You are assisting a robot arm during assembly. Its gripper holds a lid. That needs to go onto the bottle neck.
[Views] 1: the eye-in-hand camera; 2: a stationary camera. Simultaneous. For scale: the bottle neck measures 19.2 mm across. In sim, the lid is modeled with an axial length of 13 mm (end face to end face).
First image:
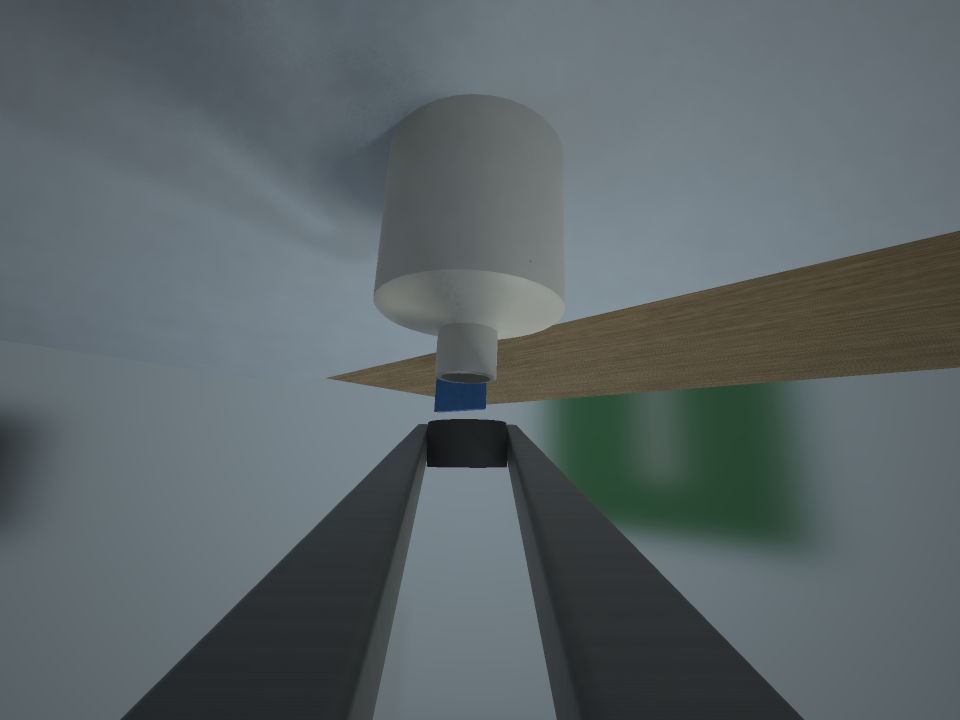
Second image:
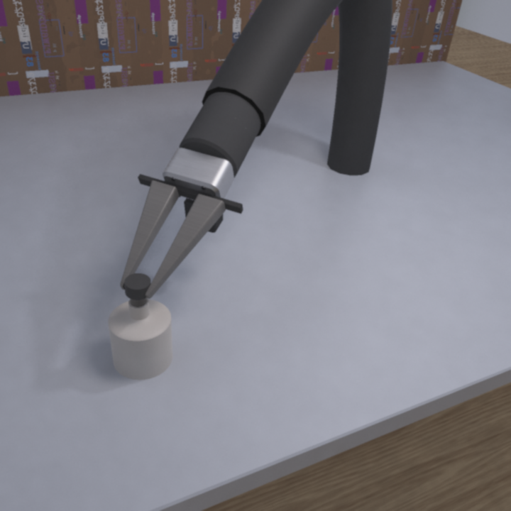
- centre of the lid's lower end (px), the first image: (467, 422)
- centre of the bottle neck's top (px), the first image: (465, 378)
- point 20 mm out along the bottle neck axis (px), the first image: (462, 443)
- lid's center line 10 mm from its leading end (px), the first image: (467, 455)
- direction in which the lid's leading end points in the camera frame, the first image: [0.01, -0.97, 0.24]
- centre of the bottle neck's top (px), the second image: (138, 301)
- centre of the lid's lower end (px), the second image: (138, 291)
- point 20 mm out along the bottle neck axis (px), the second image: (137, 285)
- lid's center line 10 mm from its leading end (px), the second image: (137, 283)
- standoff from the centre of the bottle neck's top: 14 mm
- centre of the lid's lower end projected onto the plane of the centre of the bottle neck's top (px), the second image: (139, 302)
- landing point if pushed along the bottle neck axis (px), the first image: (469, 379)
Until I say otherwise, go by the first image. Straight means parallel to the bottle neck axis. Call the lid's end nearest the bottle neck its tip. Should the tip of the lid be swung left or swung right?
It should be swung right.
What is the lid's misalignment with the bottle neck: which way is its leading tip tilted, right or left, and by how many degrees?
Left, 2 degrees
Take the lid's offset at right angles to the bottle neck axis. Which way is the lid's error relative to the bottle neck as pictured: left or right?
Right
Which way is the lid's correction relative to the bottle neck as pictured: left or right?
Left
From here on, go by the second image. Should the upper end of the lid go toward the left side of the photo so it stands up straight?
Yes
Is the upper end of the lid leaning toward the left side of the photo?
No
